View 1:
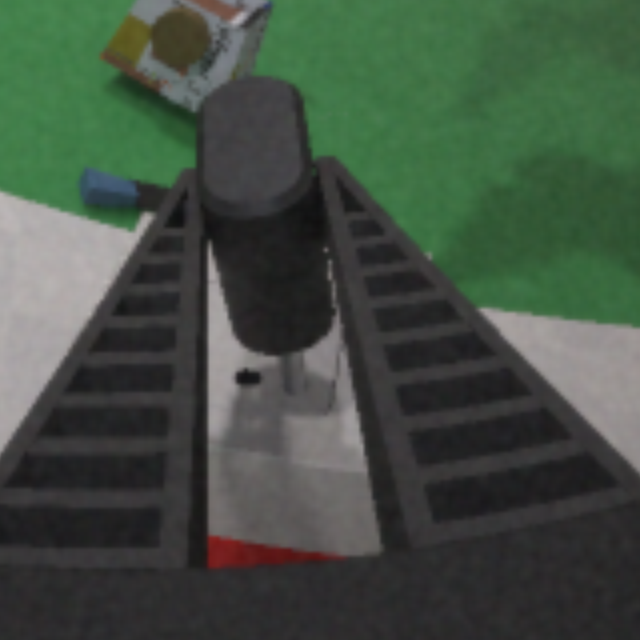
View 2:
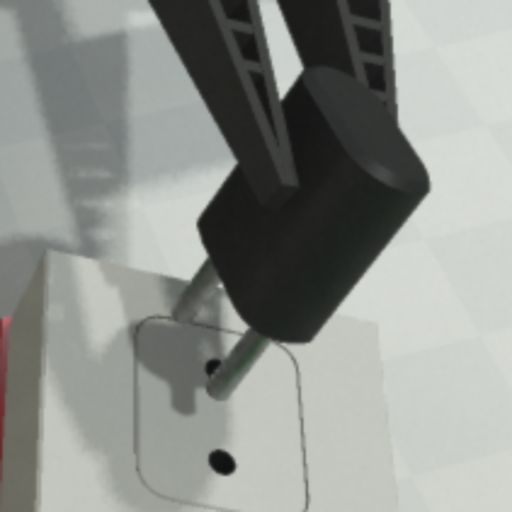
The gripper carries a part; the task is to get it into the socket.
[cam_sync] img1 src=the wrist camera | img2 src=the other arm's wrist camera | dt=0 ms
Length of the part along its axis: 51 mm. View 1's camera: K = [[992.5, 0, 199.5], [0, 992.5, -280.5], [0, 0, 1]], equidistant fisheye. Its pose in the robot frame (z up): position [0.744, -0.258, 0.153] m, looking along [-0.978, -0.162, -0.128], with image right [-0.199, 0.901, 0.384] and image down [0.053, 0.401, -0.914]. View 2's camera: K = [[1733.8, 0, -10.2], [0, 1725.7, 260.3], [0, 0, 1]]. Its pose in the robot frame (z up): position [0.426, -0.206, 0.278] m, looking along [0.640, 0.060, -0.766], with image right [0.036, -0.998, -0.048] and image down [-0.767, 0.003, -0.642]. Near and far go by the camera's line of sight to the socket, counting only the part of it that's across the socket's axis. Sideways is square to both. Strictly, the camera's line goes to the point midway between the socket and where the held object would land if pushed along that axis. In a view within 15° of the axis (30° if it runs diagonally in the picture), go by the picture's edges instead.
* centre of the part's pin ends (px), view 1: (292, 345)
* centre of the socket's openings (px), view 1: (256, 346)
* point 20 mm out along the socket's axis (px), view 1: (268, 262)
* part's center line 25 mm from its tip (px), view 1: (274, 254)
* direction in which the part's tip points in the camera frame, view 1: [0.17, 0.95, 0.27]
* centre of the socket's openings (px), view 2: (220, 415)
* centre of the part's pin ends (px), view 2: (197, 354)
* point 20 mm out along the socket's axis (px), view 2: (266, 349)
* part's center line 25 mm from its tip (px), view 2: (277, 246)
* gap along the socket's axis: 0.69 cm
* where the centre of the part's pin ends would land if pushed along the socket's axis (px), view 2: (182, 376)
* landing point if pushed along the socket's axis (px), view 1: (288, 373)
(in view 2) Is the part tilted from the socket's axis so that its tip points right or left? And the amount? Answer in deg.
3° left
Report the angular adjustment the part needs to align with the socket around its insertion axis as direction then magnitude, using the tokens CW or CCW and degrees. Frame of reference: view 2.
CW 12
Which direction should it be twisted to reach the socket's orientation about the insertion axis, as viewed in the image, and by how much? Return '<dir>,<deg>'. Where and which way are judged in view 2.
clockwise,12
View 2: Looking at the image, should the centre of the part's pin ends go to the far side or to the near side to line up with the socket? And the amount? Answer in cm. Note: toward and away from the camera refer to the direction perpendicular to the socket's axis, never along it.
0.26 cm to the near side
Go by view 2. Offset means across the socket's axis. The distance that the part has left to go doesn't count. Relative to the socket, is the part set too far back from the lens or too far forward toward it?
Too far back from the lens, 2.6 mm.
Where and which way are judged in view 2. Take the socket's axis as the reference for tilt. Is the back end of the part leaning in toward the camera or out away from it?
away
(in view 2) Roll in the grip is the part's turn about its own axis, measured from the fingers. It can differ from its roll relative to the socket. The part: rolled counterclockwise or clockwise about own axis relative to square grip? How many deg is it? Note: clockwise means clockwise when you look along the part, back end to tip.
1° clockwise
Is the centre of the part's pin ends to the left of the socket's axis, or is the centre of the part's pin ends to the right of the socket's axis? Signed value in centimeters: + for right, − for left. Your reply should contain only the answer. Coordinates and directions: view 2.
-0.90
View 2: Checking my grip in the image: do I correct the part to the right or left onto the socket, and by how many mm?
Right, 9.0 mm
